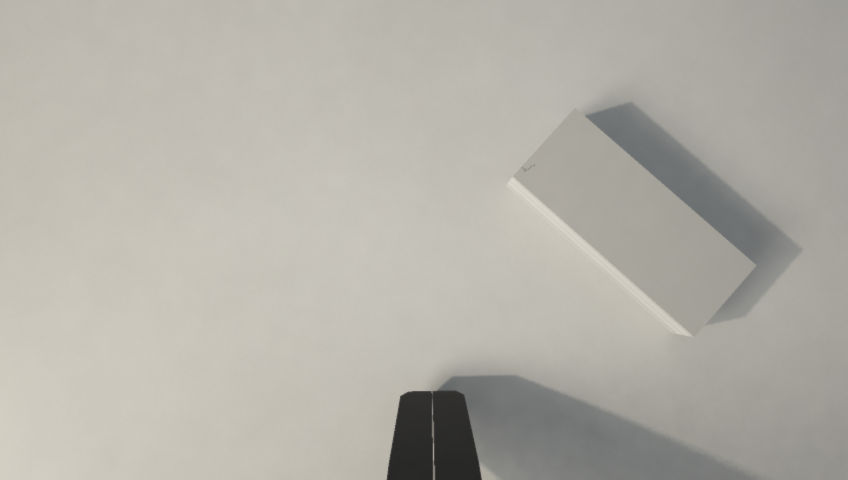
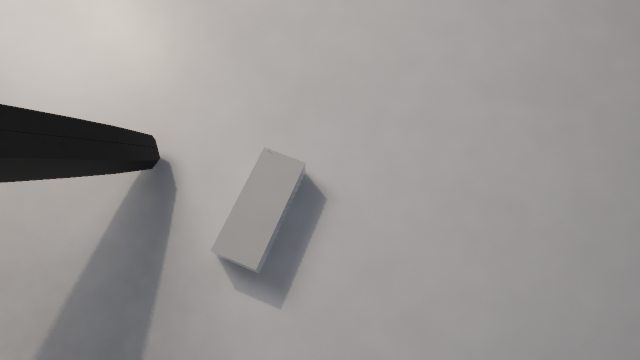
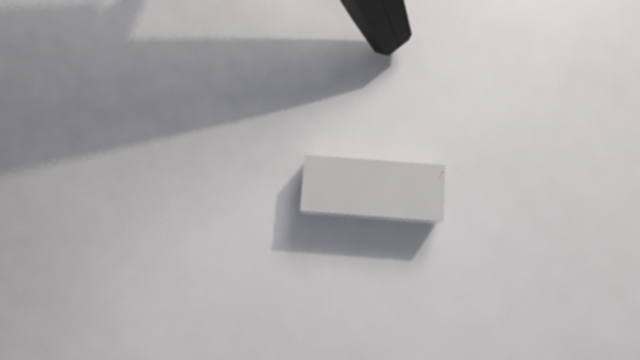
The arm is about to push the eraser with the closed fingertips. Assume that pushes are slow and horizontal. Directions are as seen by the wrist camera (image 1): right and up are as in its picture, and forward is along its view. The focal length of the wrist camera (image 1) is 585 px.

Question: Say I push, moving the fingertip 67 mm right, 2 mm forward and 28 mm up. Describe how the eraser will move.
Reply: It slides, and turns counterclockwise by about 30° (seen from above).

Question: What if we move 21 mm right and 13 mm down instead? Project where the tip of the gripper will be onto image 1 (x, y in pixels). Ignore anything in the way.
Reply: (523, 453)

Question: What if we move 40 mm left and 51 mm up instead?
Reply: (262, 180)
